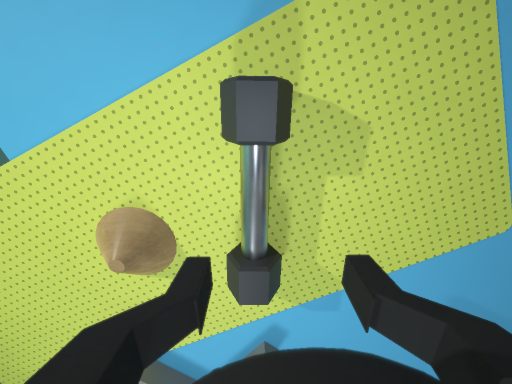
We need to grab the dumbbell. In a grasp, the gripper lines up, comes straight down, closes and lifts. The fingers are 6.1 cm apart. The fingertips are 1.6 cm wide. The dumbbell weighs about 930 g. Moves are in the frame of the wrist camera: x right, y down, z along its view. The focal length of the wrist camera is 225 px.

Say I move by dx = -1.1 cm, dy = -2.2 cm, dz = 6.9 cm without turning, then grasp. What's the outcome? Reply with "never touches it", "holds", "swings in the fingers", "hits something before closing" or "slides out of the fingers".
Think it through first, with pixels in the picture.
Open fingertips: [215, 210] and [294, 209]
Their height above the table: 3.8 cm
Way in: clear.
Between the pads: nothing. They close 0.4 cm short of it.
Answer: never touches it
